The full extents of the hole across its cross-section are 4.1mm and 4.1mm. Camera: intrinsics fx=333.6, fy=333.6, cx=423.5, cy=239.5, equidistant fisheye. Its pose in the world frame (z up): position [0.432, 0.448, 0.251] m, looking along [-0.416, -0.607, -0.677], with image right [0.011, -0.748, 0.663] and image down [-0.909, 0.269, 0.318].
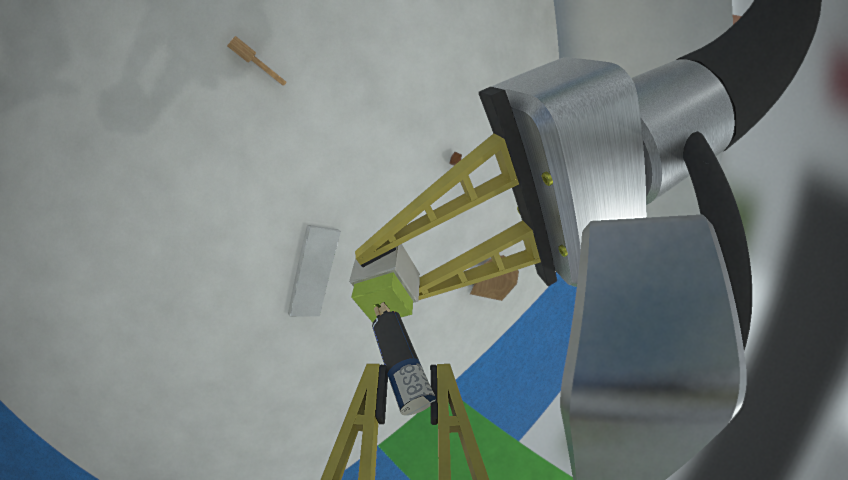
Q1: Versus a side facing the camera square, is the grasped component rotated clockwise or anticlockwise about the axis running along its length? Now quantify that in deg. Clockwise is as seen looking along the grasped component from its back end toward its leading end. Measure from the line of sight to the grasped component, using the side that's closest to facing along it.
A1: Unclear from this view: somewhere between 0.0 degrees and 37.0 degrees anticlockwise. A closer look or another angle would help.
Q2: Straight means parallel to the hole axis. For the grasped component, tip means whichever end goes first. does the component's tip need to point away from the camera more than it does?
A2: no
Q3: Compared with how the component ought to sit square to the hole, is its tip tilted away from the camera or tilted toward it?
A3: Away from the camera
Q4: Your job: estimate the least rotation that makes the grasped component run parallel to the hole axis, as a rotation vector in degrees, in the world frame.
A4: [-19, -9, 2]
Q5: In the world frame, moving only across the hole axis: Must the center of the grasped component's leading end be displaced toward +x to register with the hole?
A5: No
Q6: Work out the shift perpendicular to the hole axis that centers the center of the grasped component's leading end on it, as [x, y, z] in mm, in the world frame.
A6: [-12.5, -0.4, -3.6]
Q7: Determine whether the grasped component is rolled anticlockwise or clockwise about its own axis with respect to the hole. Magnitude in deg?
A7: Hard to tell from this view: probably between 28.0 degrees clockwise and 9.0 degrees anticlockwise. A closer look or another angle would help.
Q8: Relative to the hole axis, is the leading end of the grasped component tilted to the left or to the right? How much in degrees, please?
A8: Left, 18.0 degrees
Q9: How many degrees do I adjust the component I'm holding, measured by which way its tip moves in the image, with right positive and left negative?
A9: 18.0°
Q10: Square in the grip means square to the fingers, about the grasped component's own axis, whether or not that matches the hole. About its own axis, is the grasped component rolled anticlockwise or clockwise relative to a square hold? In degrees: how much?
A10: Can't tell exactly from this view: probably between 9.0 degrees anticlockwise and 46.0 degrees anticlockwise. A closer look or another angle would help.
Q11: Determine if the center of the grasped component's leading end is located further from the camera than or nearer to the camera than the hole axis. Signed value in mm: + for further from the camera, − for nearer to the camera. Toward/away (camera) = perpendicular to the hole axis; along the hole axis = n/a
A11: -13.0
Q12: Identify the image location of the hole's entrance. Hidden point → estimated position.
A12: (381, 307)
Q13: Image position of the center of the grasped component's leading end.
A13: (381, 308)
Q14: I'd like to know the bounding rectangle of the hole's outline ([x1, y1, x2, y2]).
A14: [374, 302, 389, 311]
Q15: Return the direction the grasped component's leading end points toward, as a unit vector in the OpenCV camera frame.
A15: [-0.32, -0.46, 0.83]
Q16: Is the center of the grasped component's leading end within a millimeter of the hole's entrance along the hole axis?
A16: No
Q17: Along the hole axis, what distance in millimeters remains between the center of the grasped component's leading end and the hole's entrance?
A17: 11.5 mm
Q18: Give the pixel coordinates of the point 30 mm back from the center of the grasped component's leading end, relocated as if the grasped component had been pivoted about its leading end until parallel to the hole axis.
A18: (369, 395)
